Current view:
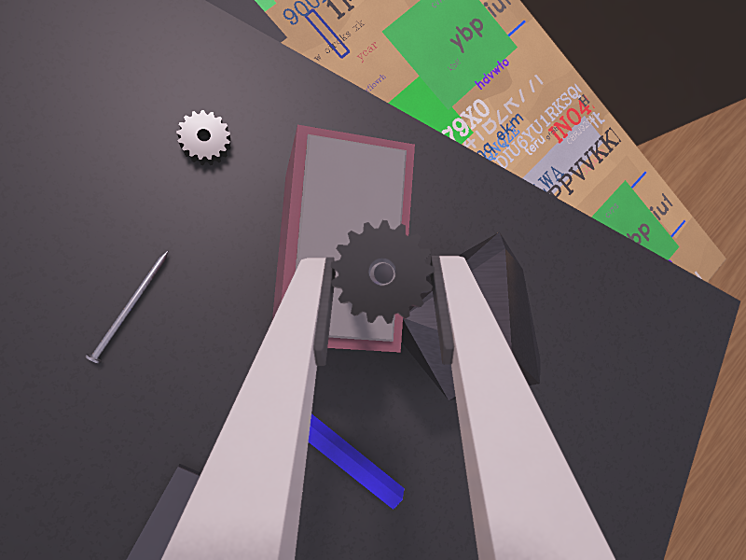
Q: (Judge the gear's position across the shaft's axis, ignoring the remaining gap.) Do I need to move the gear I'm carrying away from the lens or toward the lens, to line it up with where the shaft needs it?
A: I need to move it away from the lens.

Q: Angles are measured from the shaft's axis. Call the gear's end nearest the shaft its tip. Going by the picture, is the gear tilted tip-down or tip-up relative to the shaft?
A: tip-down

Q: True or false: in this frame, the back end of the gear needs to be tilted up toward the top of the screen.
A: False

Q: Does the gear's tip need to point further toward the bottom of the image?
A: No

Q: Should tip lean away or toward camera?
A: toward
